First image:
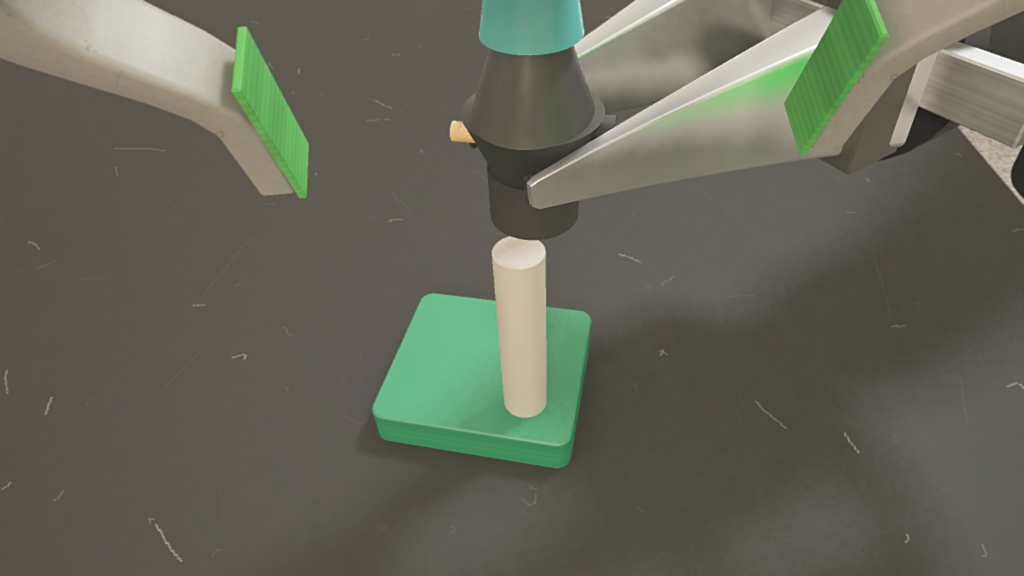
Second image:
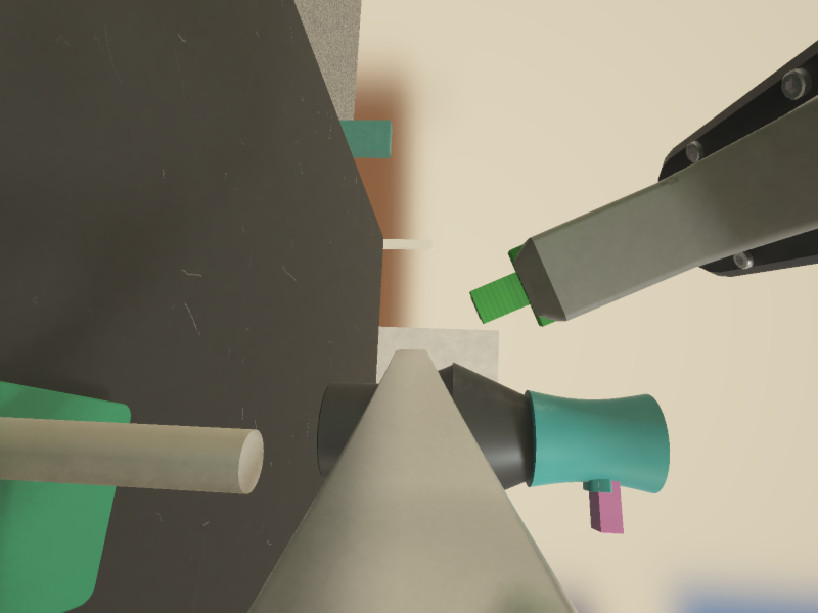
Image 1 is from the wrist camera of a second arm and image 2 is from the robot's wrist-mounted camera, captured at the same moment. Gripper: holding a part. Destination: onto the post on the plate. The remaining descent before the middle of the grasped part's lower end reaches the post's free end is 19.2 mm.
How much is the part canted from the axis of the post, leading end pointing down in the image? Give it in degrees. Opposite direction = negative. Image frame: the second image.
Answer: 0
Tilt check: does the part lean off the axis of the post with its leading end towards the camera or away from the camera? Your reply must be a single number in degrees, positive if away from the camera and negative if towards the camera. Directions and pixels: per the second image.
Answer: 0
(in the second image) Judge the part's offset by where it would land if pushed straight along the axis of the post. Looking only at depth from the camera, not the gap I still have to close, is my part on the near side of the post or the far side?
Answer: It's on the near side.
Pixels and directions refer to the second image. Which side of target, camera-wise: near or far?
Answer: Near.
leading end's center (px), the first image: x=534, y=213
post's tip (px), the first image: x=518, y=251
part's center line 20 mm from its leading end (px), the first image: x=533, y=140
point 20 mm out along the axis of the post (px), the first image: x=515, y=190
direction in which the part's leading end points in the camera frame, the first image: [0.04, 0.73, 0.68]
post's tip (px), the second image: x=251, y=461
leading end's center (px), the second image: x=329, y=429
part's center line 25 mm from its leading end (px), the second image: x=440, y=434
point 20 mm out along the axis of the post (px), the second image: x=335, y=465
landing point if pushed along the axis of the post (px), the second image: x=246, y=425
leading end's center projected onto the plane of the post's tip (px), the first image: x=535, y=273
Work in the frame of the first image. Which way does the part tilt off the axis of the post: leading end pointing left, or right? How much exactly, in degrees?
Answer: 0 degrees
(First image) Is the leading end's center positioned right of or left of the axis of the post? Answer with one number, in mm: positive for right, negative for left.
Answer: 4.4
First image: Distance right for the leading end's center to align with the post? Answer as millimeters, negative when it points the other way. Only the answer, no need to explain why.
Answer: -4.4
